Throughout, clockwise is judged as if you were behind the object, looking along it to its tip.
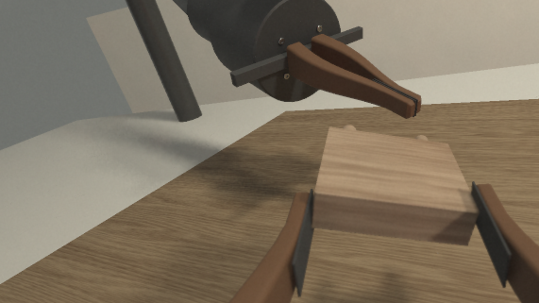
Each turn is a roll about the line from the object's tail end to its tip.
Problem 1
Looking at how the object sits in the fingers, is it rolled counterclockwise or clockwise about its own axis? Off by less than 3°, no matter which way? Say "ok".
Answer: clockwise
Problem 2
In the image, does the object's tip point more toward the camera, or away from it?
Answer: away
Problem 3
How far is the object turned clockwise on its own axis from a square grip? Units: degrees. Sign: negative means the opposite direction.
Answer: 12
